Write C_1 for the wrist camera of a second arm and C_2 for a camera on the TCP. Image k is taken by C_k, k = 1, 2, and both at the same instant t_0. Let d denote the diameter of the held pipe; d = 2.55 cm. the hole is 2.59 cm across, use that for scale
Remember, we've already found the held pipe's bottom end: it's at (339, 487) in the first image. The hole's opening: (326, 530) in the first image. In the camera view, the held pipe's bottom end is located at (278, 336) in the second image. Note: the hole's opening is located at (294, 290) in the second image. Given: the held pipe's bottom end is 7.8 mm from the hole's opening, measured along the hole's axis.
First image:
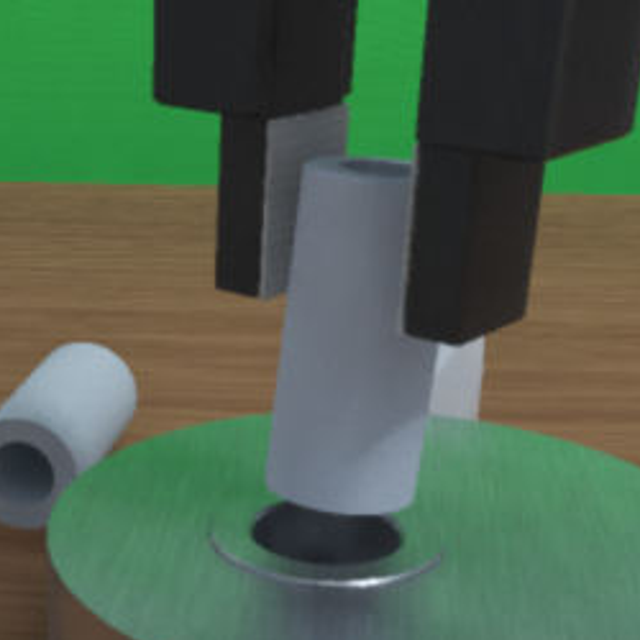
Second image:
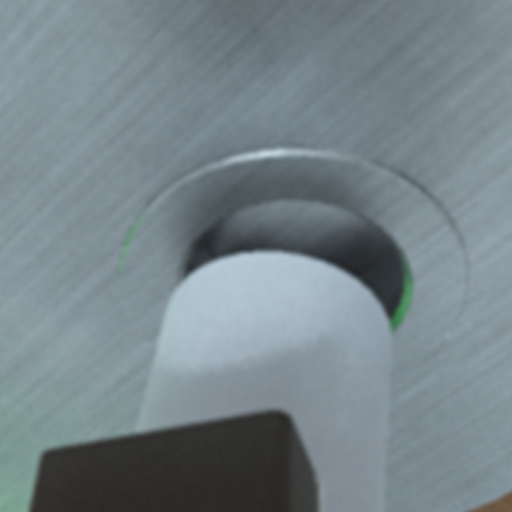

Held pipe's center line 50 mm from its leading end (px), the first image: (382, 189)
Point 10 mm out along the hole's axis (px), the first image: (330, 476)
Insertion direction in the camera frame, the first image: [0.00, 0.88, 0.47]
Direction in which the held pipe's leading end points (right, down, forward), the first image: [-0.07, 0.90, 0.43]
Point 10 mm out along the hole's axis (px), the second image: (293, 353)
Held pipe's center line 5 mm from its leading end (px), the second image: (273, 369)
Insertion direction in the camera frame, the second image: [-0.01, -0.66, 0.75]
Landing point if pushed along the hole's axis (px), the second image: (279, 287)
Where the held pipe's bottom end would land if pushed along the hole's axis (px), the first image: (335, 528)

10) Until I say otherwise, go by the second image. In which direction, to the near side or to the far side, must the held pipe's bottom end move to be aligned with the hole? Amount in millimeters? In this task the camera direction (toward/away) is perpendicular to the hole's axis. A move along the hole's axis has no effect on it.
Far side, 0.4 mm

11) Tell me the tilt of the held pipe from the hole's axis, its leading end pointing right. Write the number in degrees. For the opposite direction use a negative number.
5

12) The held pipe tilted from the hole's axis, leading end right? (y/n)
Yes

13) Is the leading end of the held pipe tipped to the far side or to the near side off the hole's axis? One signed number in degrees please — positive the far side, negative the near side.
0

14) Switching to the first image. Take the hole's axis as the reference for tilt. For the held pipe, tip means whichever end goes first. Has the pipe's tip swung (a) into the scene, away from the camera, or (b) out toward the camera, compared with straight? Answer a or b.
b
